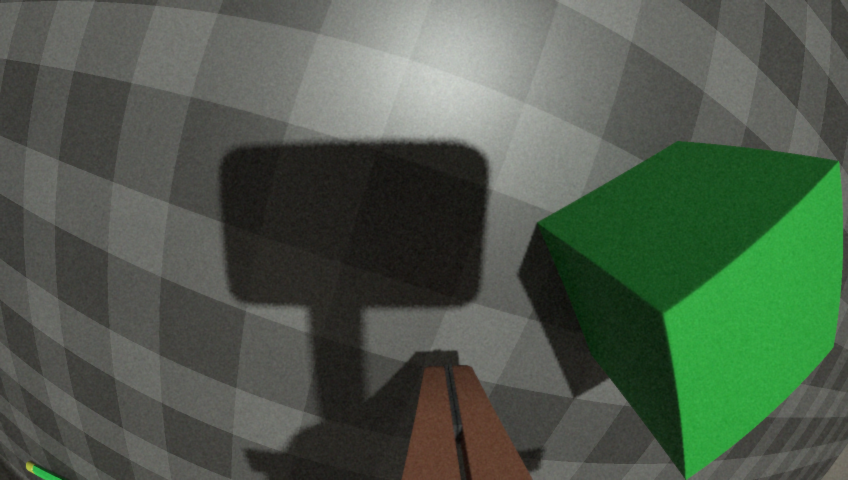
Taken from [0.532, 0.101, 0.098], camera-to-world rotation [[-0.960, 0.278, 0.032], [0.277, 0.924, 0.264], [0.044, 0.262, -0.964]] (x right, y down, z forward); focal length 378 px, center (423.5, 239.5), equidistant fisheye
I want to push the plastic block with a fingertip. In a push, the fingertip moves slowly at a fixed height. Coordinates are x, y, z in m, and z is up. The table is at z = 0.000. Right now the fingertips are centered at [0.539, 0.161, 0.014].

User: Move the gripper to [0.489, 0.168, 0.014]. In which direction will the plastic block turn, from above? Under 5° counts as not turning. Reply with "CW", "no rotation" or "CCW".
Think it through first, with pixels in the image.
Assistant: The push goes from [447, 373] to [619, 336].
In the image, it goes mostly right.
The center of mass is at [697, 285]. Projected to the push's height, it's at [664, 266].
The push's line passes below the center of mass.
Pushing right, below the center of mass, turns it counterclockwise.
Answer: CCW

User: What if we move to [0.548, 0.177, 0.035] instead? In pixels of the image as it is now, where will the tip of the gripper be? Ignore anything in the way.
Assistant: [436, 473]

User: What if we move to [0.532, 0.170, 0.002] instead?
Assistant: [474, 366]

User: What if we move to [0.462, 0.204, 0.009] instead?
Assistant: [675, 383]

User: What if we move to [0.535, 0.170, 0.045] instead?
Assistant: [491, 474]
